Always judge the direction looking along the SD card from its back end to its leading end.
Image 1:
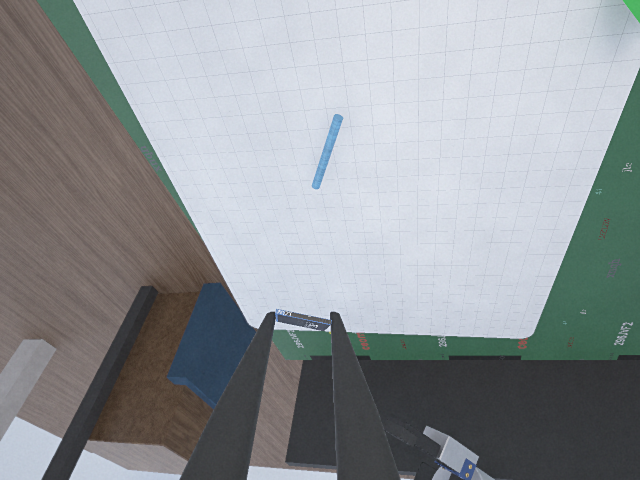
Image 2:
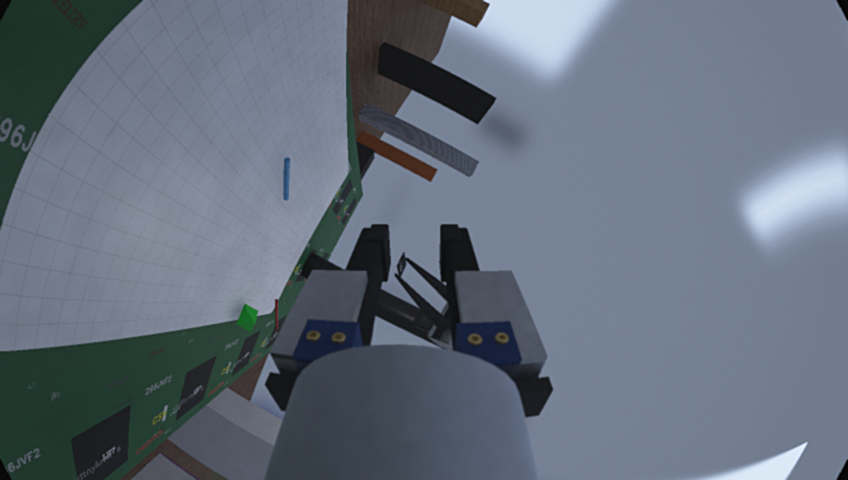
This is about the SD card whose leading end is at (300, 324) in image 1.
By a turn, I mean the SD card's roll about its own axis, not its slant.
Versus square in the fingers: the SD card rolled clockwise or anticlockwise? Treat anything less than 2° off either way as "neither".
clockwise
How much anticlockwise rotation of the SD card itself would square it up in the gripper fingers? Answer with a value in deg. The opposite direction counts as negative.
11
